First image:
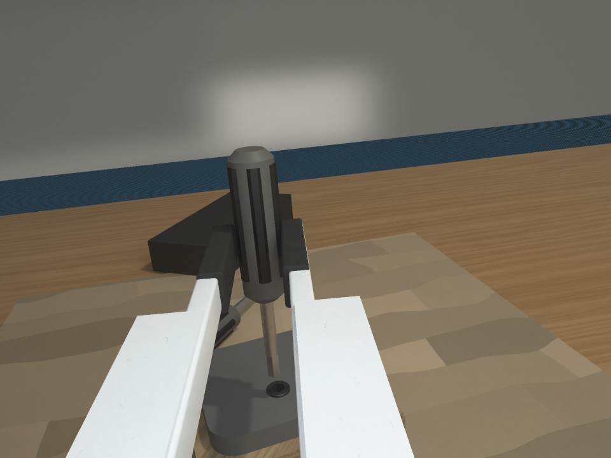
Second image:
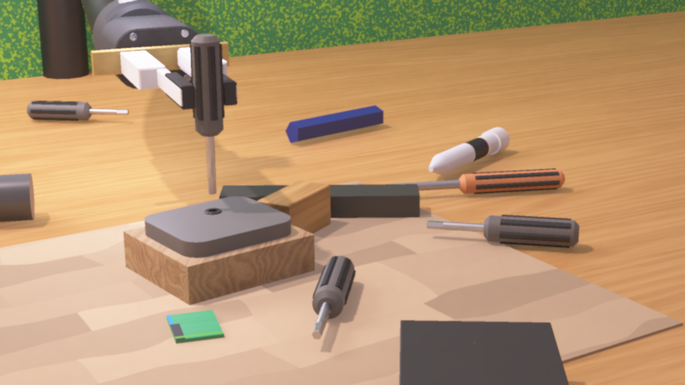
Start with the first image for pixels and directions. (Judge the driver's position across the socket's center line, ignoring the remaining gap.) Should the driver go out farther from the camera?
Yes
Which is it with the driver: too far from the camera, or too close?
Too close to the camera, 3.1 mm.
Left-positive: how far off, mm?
0.9 mm
